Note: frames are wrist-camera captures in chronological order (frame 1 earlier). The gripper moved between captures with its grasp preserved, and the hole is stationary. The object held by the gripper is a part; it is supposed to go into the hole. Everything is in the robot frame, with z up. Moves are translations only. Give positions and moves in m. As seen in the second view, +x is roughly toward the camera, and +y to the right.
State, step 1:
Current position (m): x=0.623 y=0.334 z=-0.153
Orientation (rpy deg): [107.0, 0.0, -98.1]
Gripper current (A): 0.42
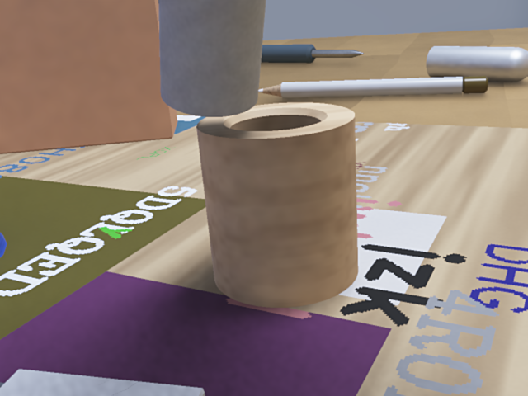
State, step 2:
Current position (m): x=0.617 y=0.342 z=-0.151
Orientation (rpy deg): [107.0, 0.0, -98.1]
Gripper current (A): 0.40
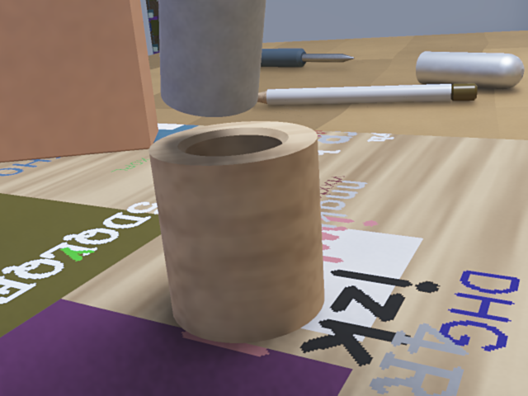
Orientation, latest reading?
[107.0, 0.0, -98.1]
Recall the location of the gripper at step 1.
x=0.623 y=0.334 z=-0.153
